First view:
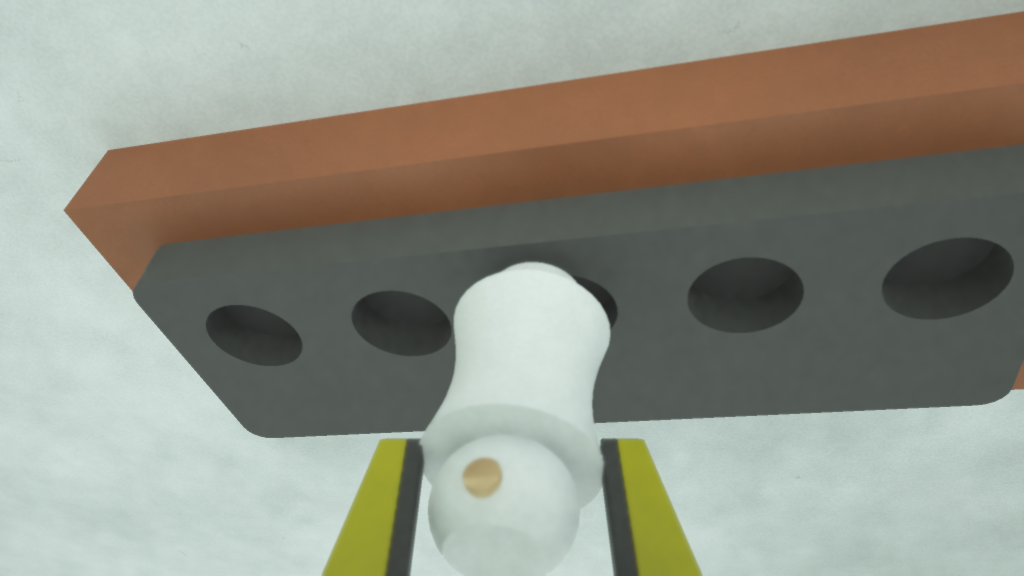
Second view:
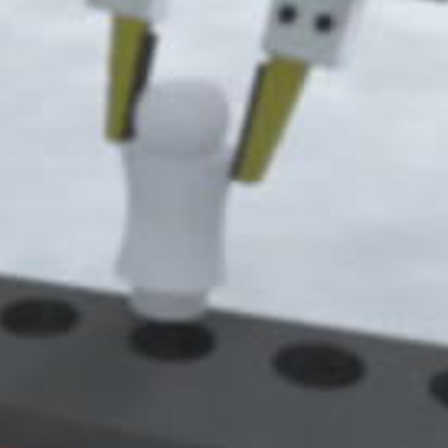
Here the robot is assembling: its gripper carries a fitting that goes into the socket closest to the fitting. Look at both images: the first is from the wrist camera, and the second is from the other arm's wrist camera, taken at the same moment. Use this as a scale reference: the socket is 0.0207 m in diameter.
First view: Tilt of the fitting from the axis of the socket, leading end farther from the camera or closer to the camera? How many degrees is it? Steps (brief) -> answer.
Leading end at (535, 299)
50 mm back along its center line: (499, 540)
If it were straight, that would be at (509, 564)
The difference has a component of 19.5 px closer to the camera
At about 3.09 px/mm, that's 19.5 / 3.09 = 6.3 mm
Its tail end leans asin(6.3 / 50) = 7° that way, so its leading end points farther from the camera
Final answer: 7° farther
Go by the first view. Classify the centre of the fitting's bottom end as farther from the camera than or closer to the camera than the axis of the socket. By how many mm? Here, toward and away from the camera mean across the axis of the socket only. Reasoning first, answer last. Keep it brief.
The first view: leading end at (535, 299), socket at (564, 311)
The second view: leading end at (168, 306), socket at (172, 340)
Let g be the gap along the axis, d the offset away from the first view's camera, and s the offset to the right in the first view
s ≈ -5.5 mm
In the first view it looks -1.9 mm out along the axis: 0.75 g + 0.66 d + 0.02 s = -1.9
In the second view it looks 8.0 mm out along the axis: 0.87 g - 0.43 d - 0.24 s = 8.0
Solving: g = 4.1 mm, d = -7.3 mm
Final answer: 7.3 mm closer
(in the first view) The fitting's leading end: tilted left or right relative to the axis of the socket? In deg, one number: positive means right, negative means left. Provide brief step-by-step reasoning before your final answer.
Leading end at (535, 299)
50 mm back along its center line: (499, 540)
If it were straight, that would be at (509, 564)
The difference has a component of 11.1 px left
At about 7.3 px/mm, that's 11.1 / 7.3 = 1.5 mm
Its tail end leans asin(1.5 / 50) = 2° that way, so its leading end points right
Final answer: 2
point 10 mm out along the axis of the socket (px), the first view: (561, 352)
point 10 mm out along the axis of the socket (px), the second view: (174, 302)
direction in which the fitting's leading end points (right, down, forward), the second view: [-0.02, 0.92, 0.39]
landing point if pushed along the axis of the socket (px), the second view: (168, 321)
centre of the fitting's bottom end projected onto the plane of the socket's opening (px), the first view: (537, 283)
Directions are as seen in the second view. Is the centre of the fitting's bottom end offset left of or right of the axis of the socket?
left
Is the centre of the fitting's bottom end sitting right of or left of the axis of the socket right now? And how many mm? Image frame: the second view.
1.2 mm left
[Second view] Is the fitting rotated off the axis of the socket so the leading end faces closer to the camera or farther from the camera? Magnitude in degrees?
7° closer
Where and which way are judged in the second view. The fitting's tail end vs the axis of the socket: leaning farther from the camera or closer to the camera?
farther
